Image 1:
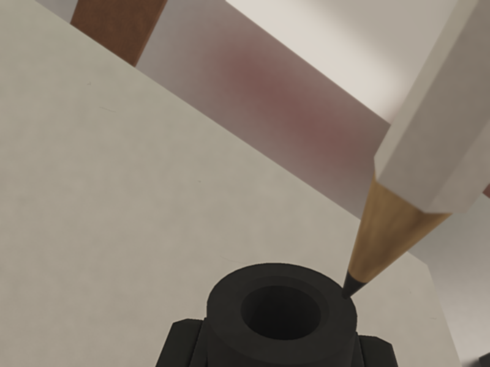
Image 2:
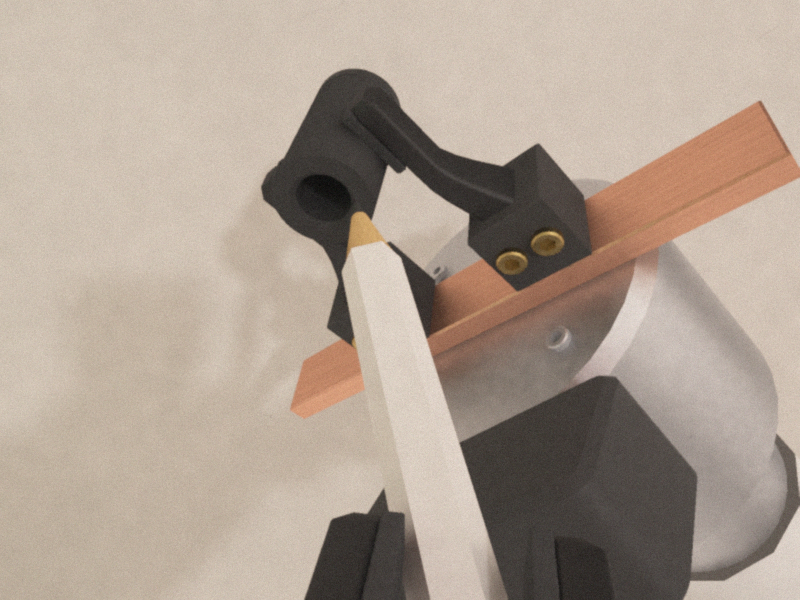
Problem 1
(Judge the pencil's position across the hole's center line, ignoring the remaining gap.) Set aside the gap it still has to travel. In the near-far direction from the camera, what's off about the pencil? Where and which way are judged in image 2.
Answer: It's too near the camera.
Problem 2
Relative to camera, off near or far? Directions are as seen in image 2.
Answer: Near
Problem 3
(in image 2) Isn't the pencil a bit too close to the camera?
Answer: Yes
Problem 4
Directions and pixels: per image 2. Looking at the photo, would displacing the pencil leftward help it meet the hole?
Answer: Yes
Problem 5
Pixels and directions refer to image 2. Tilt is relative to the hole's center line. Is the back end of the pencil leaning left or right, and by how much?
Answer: Right, 17°
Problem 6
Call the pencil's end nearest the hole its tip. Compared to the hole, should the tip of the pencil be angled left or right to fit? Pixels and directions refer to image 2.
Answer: Right.
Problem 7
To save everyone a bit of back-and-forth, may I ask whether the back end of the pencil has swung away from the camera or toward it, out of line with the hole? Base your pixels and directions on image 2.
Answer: Toward
